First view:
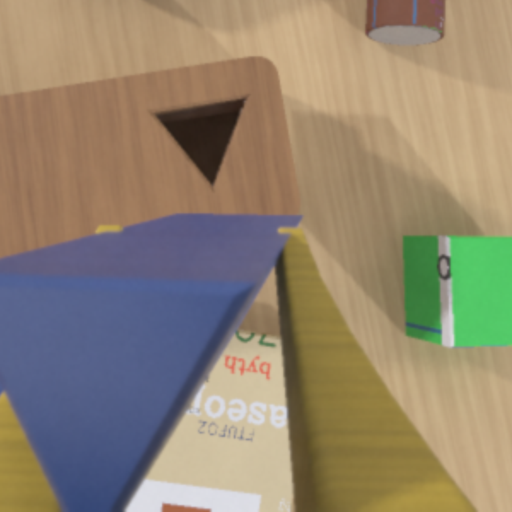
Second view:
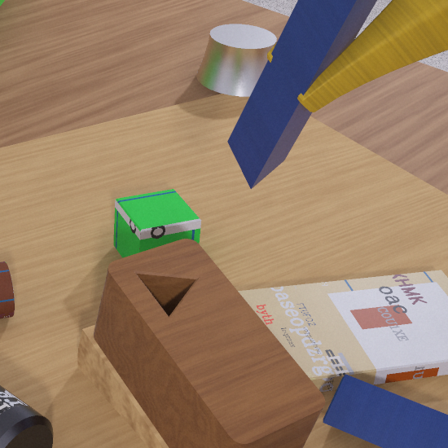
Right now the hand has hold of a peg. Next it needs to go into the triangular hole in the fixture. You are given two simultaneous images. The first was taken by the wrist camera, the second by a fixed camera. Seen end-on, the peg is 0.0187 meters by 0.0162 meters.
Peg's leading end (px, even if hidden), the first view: (240, 250)
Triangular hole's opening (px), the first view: (204, 132)
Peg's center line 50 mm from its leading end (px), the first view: (178, 302)
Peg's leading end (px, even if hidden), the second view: (253, 165)
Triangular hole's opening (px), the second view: (167, 288)
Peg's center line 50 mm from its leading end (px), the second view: (319, 43)
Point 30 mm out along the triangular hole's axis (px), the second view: (186, 221)
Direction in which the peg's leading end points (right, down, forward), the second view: [-0.32, 0.59, 0.75]
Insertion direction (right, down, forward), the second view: [-0.22, 0.71, 0.67]
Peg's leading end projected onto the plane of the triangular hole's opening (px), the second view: (219, 266)
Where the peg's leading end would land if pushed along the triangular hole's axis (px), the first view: (228, 237)
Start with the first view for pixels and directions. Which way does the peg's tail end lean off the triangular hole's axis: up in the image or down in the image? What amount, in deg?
Down, 1.8 deg
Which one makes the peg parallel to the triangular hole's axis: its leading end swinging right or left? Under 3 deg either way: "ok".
Left
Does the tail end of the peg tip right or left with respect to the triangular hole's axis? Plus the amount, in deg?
Left, 9.5 deg
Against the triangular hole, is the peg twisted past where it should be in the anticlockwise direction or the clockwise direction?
clockwise
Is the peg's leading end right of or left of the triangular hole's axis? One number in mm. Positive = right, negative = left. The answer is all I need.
4.8
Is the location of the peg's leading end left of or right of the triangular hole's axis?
Right
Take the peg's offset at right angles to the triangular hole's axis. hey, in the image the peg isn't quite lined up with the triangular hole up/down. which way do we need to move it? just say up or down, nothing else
up
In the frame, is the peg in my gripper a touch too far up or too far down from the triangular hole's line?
down
